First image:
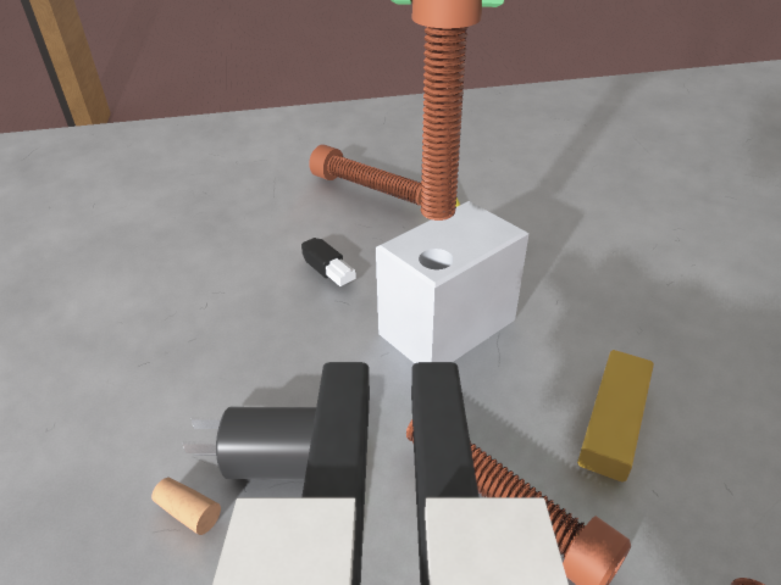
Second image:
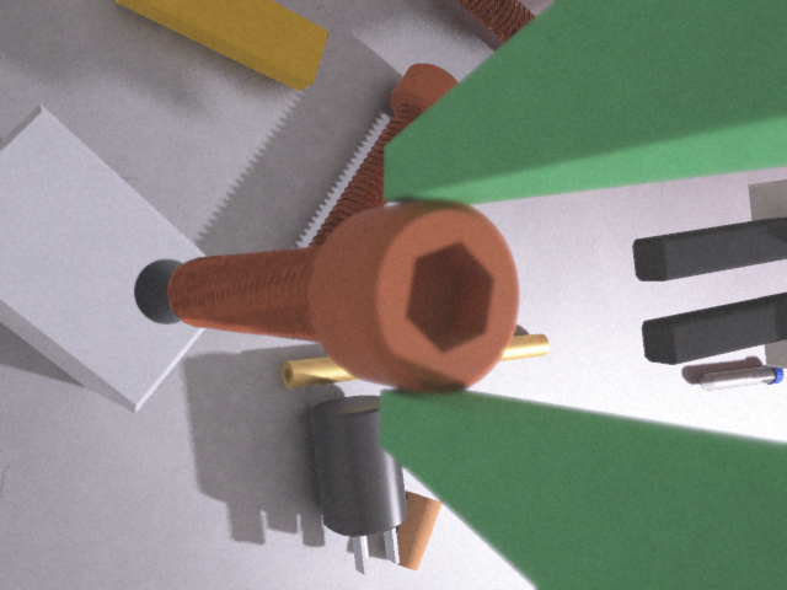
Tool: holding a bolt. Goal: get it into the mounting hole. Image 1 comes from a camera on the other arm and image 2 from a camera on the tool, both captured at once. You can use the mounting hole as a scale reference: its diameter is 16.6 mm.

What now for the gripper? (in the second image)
It's lined up and straight, so slide it straight in.
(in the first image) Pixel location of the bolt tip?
x=438, y=211
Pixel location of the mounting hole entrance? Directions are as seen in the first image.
x=436, y=259
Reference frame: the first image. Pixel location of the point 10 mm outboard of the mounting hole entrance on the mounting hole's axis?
x=436, y=241
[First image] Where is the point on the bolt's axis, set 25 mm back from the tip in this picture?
x=440, y=160
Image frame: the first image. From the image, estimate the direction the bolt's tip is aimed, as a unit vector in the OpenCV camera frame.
[0.01, 0.77, 0.64]
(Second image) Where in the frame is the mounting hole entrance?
x=167, y=291
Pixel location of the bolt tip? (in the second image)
x=200, y=292
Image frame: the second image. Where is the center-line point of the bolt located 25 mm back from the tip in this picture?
x=241, y=293
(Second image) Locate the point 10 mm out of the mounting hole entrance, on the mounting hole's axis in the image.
x=179, y=291
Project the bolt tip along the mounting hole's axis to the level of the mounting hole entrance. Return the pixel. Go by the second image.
x=167, y=291
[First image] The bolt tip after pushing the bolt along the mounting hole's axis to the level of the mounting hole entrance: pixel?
x=436, y=259
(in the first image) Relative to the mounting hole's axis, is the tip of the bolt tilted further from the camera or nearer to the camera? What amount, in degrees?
0.0°
